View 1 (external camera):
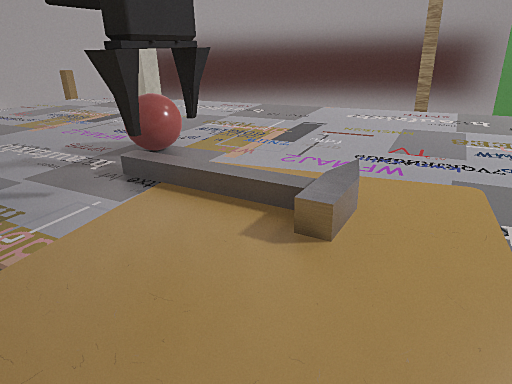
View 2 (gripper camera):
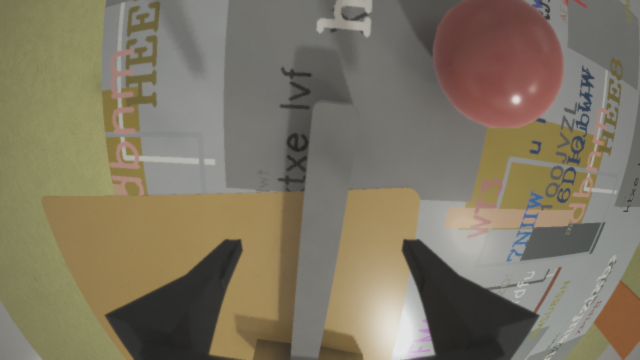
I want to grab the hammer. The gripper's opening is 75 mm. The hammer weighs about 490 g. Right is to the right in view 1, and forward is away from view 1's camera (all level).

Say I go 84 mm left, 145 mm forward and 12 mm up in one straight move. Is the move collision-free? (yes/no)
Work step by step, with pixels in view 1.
Path of the gripper's tip: (166, 125) to (125, 95)
Height above the table: 52 mm to 64 mm
After 76 mm, a finger hits the ball at (166, 103).
Answer: no
